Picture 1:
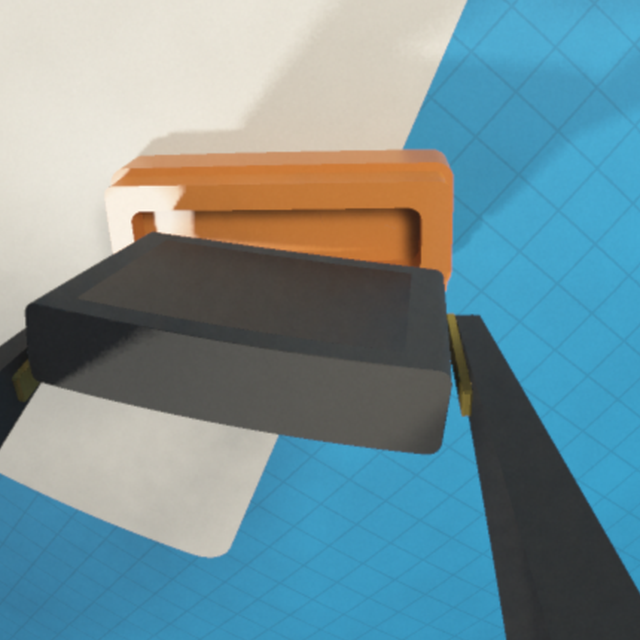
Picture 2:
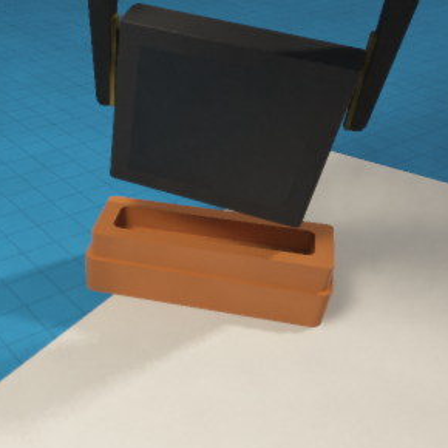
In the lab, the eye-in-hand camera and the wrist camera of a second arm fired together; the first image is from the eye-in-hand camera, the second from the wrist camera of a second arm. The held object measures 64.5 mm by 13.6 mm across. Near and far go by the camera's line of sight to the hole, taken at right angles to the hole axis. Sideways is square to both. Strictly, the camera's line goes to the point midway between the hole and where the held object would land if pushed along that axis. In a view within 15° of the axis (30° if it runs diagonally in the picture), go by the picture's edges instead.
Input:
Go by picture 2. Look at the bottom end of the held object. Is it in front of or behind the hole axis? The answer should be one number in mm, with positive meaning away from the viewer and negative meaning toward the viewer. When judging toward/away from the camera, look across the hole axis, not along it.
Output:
5
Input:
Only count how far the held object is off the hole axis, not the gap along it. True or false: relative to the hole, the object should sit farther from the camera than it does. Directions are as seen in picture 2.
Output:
False
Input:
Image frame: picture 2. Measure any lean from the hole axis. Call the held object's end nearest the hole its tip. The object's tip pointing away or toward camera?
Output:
away
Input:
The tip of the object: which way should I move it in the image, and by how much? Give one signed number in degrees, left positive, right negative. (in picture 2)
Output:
-4°
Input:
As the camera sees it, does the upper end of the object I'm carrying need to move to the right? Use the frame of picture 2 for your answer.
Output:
No
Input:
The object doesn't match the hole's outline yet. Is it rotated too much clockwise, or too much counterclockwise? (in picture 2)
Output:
It's rotated too much clockwise.
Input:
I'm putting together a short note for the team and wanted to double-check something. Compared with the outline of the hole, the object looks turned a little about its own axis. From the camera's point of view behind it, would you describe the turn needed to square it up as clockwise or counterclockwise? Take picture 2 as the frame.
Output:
Counterclockwise
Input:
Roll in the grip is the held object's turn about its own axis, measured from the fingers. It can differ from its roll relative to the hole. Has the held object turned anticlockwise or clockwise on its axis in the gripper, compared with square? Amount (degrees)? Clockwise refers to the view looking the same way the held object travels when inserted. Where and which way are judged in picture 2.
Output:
7 degrees clockwise
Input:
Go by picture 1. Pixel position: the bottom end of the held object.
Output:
[287, 281]
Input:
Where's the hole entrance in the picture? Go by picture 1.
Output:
[272, 242]
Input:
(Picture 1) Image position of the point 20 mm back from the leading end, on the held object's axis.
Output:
[264, 315]
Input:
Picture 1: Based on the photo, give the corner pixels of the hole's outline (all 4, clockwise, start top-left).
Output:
[129, 211], [421, 207], [421, 272], [138, 273]
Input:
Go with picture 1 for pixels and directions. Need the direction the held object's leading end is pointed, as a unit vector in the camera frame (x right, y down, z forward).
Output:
[0.06, -0.17, 0.98]
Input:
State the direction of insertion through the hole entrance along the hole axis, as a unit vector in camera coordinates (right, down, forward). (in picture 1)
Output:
[-0.02, -0.29, 0.96]
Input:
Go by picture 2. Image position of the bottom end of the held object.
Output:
[205, 190]
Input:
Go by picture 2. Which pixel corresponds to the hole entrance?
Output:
[212, 229]
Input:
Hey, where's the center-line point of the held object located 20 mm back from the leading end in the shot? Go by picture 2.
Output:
[218, 134]
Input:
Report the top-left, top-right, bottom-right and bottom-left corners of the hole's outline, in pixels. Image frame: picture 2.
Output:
[122, 205], [315, 231], [315, 256], [111, 226]
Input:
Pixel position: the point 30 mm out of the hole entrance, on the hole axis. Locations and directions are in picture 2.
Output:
[227, 140]
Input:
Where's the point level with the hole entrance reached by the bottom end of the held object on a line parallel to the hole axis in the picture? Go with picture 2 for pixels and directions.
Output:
[201, 220]
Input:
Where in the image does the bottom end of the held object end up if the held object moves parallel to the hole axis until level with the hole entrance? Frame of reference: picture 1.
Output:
[293, 261]
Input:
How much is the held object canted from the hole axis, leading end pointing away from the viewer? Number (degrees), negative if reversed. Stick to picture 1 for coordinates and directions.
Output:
5
